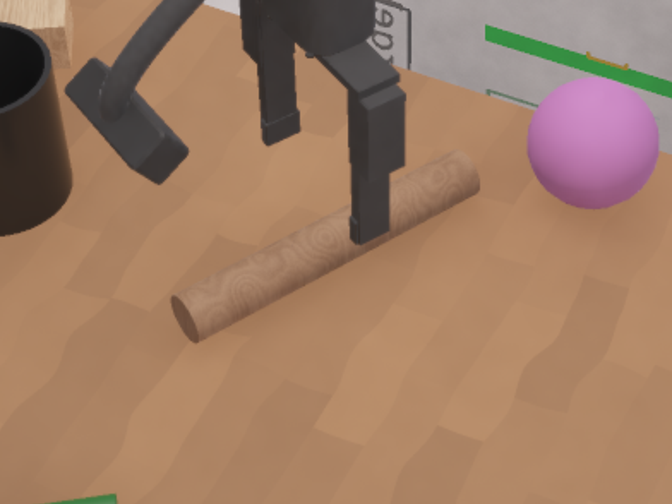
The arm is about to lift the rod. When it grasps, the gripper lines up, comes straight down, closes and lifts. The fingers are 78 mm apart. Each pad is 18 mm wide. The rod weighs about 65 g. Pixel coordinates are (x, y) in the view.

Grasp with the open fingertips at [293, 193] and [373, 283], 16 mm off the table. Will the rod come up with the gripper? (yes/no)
yes
